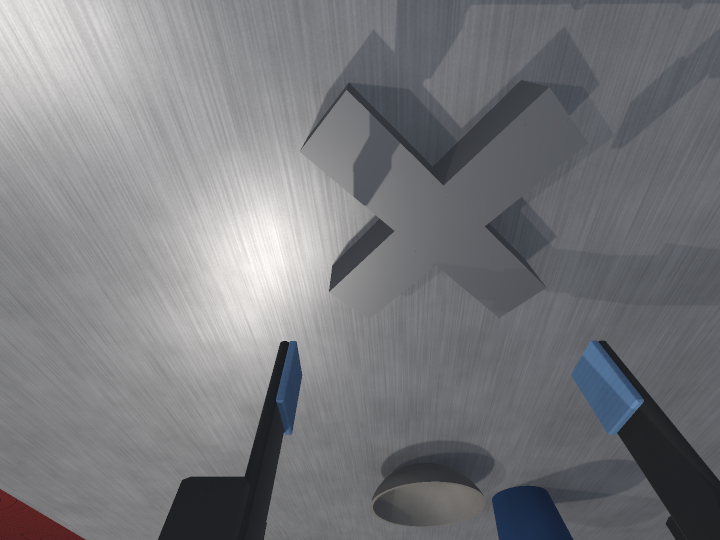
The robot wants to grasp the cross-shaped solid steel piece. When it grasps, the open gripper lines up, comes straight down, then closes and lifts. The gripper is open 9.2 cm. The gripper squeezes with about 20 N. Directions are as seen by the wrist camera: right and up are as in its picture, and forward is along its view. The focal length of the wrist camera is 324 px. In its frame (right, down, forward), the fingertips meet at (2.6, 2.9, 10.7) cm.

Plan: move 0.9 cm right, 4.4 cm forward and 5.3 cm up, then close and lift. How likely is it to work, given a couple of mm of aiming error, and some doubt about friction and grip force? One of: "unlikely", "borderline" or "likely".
likely

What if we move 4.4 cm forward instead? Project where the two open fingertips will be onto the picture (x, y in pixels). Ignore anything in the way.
(318, 332) and (515, 331)

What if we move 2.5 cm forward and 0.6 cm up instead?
(311, 326) and (537, 326)

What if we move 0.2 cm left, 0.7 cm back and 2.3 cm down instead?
(290, 438) and (588, 438)

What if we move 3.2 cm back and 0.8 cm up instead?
(274, 362) and (672, 361)

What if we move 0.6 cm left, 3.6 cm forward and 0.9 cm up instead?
(300, 314) and (509, 314)

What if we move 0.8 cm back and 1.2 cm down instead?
(295, 403) and (596, 402)

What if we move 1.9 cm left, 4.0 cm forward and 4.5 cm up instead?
(274, 235) and (477, 235)
